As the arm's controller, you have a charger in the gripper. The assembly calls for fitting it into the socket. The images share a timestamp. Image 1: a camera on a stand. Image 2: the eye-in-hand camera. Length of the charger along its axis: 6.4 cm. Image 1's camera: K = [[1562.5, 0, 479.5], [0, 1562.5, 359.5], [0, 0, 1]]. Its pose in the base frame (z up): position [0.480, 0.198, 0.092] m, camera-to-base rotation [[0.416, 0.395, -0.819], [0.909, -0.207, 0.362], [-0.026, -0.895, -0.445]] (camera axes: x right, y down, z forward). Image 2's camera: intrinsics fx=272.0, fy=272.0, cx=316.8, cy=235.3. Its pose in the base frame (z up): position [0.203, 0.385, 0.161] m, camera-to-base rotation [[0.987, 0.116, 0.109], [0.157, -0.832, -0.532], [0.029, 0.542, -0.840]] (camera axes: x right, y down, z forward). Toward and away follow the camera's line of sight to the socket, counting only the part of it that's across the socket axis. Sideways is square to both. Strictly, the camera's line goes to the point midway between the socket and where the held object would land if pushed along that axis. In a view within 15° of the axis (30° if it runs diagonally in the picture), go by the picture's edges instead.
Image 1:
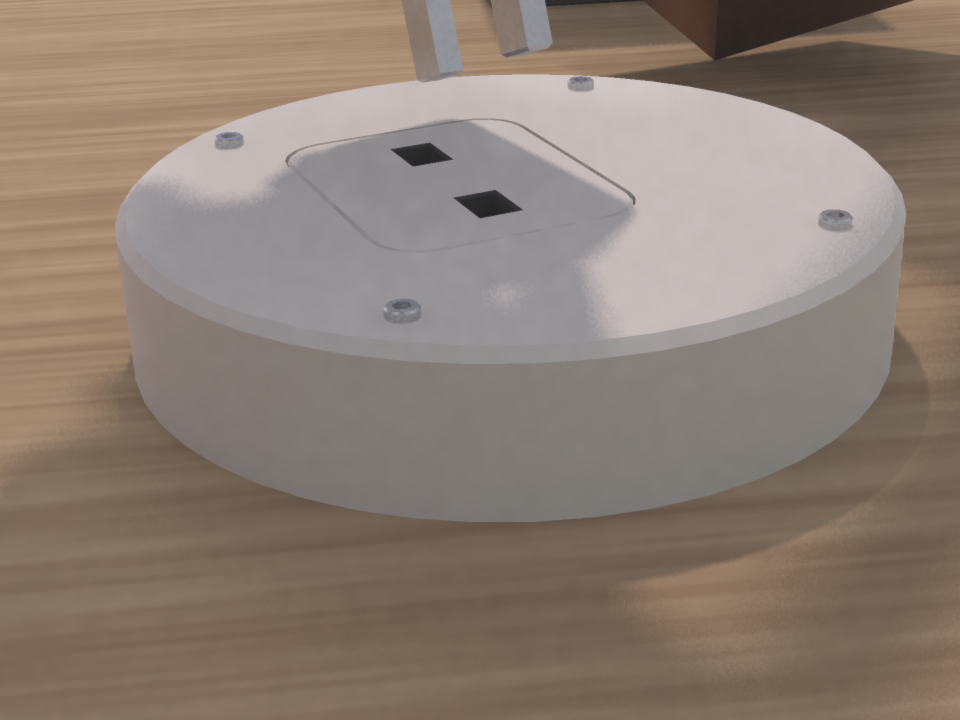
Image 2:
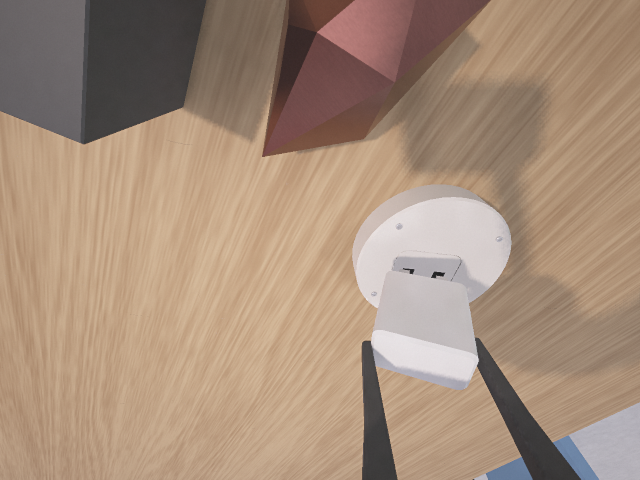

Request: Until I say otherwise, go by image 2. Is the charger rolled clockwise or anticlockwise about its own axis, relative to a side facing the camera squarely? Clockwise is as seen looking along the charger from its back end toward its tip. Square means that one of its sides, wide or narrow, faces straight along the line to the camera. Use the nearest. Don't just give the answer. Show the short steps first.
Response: Across its tip, its midline runs from (399, 270) to (446, 279)
Square to the camera, that would run from (398, 273) to (447, 277)
So it's rolled about 8° clockwise
=> Clockwise
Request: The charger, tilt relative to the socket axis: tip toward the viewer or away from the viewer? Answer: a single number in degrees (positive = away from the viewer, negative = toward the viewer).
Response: 14
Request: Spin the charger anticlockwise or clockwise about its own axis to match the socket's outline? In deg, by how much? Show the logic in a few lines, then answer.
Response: Across its tip, its midline runs from (399, 270) to (446, 279)
Matched to the socket, that would run from (400, 267) to (445, 282)
So it's rolled about 10° anticlockwise
=> 10° clockwise
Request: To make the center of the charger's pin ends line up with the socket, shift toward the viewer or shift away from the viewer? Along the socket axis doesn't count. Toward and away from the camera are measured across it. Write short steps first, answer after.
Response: Image 2: tip at (422, 275), socket at (422, 273)
Image 1: tip at (482, 66), socket at (453, 178)
Let g be the gap along the axis, d the offset away from image 2's camera, and s the offset to the right in image 2
s ≈ -0.7 mm
In image 2 it looks 0.6 mm out along the axis: 0.72 g + 0.7 d = 0.6
In image 1 it looks 15.0 mm out along the axis: 0.94 g - 0.3 d - 0.15 s = 15.0
Solving: g = 12.1 mm, d = -11.6 mm
=> Away
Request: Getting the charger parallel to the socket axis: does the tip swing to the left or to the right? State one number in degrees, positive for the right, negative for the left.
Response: -17
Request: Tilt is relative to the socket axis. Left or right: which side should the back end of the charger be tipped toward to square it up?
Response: Right
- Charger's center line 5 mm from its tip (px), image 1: (475, 29)
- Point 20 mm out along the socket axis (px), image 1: (448, 30)
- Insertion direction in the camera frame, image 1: [0.03, 0.89, 0.45]
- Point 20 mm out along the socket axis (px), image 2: (434, 294)
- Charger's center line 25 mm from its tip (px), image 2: (421, 301)
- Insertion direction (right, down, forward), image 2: [-0.03, -0.54, 0.84]
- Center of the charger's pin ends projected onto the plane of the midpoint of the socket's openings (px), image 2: (415, 263)
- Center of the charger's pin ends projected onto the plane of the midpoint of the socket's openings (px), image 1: (484, 150)
